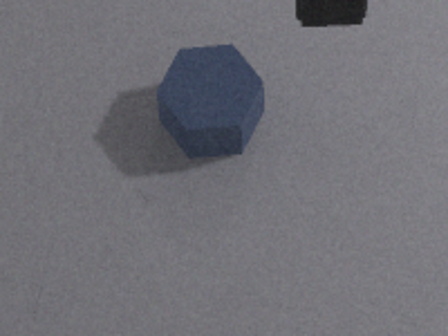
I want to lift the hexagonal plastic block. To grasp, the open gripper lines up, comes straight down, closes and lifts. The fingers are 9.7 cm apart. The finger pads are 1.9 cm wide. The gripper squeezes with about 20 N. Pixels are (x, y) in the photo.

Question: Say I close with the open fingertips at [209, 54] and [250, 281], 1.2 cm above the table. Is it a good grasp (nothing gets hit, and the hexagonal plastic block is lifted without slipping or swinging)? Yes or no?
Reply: Yes
